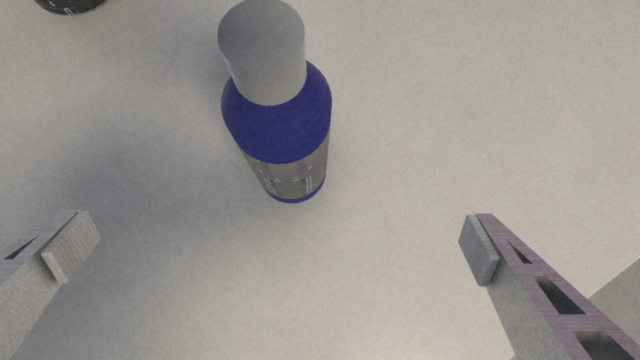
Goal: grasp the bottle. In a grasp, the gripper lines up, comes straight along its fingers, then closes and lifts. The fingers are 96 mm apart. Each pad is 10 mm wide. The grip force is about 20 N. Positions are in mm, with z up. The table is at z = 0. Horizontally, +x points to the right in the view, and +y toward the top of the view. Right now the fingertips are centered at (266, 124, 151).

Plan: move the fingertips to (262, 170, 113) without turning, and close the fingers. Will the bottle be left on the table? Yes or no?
Yes

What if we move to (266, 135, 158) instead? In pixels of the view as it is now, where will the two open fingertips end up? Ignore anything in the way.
(86, 177) and (467, 180)

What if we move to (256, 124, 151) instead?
(59, 224) and (425, 227)
